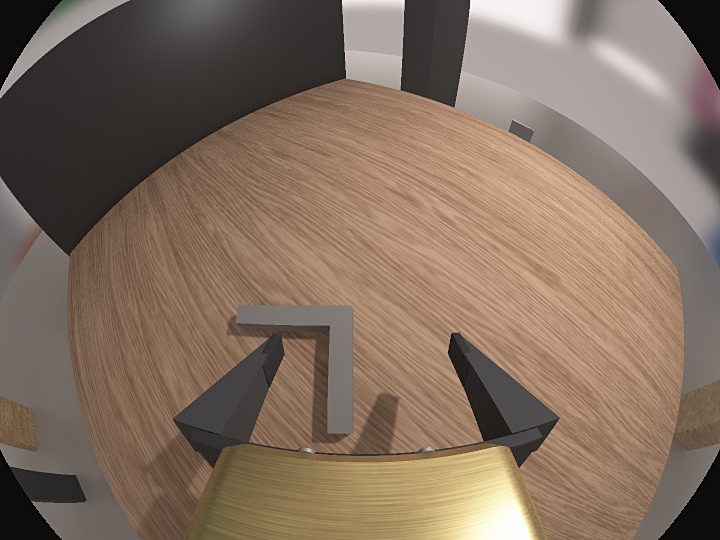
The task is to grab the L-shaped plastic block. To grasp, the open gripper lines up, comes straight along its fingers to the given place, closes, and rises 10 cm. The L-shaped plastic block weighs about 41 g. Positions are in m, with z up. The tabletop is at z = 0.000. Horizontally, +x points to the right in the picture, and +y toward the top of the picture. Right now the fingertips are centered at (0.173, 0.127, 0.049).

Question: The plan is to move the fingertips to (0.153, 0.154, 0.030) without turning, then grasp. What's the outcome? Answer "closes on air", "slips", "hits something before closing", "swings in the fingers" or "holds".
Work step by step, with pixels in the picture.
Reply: Open fingertips: (270, 315) and (409, 316)
Their height above the table: 0.030 m
Way in: clear.
Between the pads: nothing. They close 0.012 m to the side of it.
Answer: closes on air
